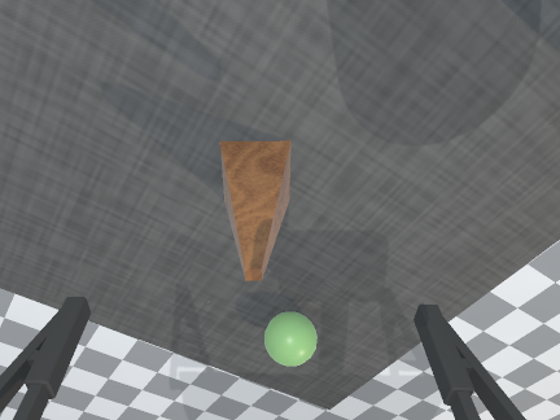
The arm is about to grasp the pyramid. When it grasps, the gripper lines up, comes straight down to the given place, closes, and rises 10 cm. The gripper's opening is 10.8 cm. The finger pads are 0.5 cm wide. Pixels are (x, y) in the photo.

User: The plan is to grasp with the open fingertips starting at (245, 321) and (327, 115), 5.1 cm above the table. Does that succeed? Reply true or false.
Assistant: false
